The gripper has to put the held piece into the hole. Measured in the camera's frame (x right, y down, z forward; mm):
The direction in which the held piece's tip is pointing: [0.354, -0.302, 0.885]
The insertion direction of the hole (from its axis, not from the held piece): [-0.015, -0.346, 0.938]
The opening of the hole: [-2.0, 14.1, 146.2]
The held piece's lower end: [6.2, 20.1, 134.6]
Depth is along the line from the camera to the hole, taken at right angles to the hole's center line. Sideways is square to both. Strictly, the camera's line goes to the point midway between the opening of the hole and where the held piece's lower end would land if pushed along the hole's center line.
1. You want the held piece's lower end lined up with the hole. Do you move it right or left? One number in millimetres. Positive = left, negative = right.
7.9

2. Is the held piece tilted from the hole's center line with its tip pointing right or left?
right

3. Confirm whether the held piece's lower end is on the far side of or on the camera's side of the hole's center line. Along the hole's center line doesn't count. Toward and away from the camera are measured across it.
far side

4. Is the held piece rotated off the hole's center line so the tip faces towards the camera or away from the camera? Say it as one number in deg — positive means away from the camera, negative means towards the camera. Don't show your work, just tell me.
3
